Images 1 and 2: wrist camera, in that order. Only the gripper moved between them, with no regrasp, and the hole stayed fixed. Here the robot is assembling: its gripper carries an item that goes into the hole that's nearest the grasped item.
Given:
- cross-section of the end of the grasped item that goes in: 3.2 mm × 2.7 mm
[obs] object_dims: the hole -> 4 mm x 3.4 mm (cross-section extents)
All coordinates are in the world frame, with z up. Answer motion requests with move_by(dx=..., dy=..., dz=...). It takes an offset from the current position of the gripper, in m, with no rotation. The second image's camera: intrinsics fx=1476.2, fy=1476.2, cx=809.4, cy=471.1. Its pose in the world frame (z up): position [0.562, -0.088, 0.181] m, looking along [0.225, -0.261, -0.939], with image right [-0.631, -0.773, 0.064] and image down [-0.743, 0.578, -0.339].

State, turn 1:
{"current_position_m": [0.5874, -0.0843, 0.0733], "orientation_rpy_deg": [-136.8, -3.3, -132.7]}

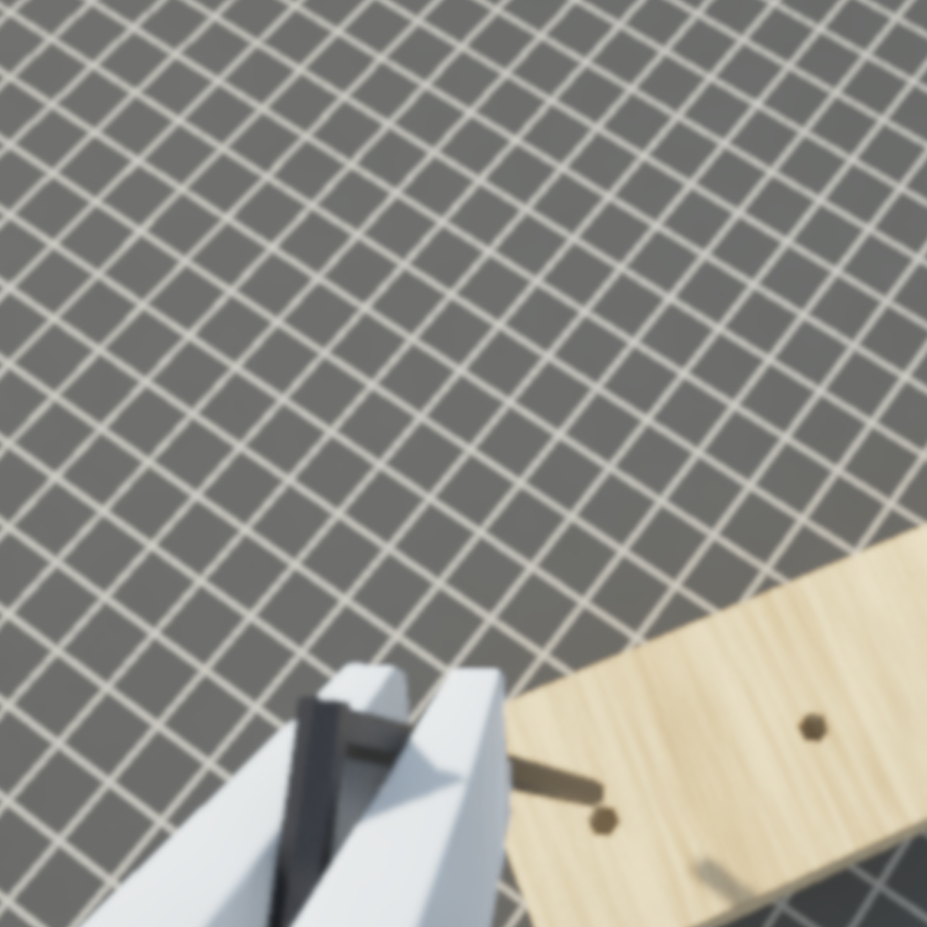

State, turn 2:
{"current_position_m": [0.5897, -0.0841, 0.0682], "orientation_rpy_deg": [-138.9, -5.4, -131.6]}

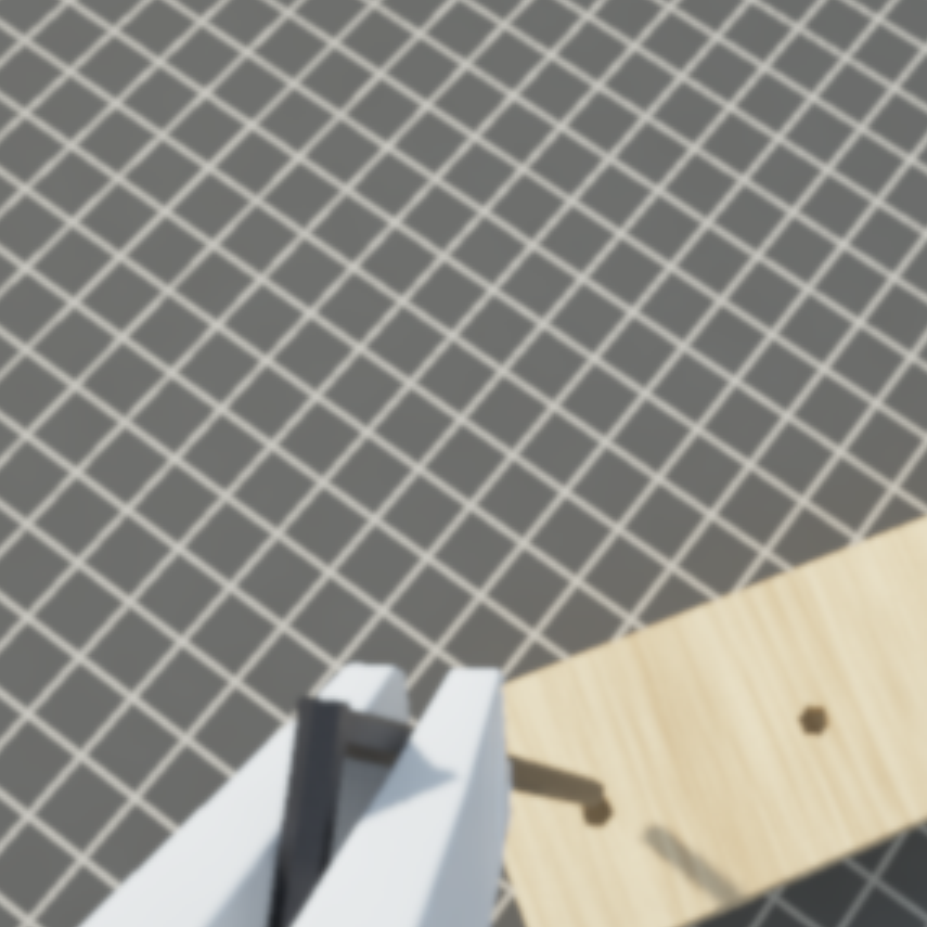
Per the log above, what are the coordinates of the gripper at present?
[0.5897, -0.0841, 0.0682]
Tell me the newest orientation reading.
[-138.9, -5.4, -131.6]
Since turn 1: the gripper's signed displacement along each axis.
[0.0023, 0.0002, -0.0051]
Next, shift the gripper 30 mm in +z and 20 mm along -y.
move_by(dx=0.0000, dy=-0.0200, dz=0.0300)
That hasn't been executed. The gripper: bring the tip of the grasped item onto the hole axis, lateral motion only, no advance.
move_by(dx=-0.0010, dy=0.0007, dz=0.0000)
